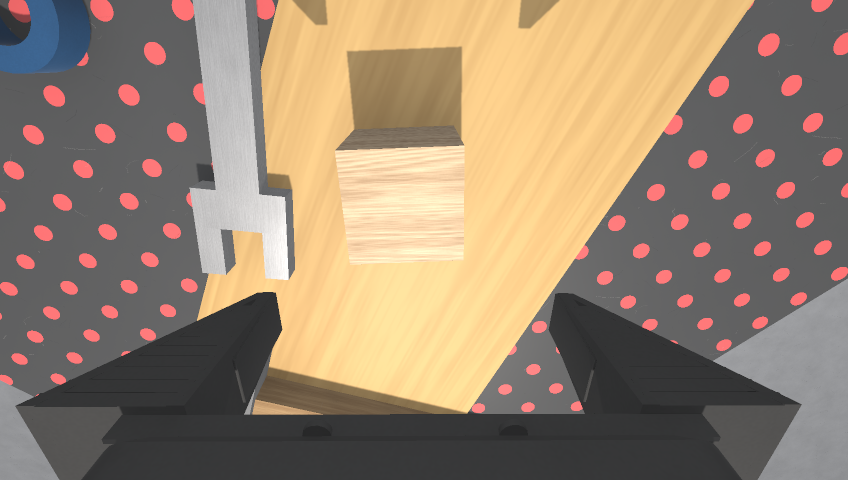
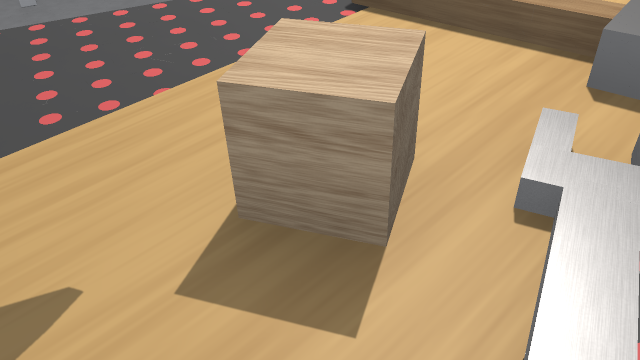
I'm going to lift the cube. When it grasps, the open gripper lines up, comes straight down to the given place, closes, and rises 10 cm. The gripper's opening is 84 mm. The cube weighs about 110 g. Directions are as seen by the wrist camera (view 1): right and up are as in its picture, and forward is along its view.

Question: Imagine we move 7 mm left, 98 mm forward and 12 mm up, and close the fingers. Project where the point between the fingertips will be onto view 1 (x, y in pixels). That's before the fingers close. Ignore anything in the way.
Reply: [407, 258]

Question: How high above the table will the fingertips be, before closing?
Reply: 35 mm

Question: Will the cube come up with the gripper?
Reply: No

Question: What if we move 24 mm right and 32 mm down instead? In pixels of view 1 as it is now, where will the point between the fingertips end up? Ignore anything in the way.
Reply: [493, 413]

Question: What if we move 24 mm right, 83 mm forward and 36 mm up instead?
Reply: [466, 213]

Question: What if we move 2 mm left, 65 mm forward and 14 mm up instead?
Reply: [415, 257]
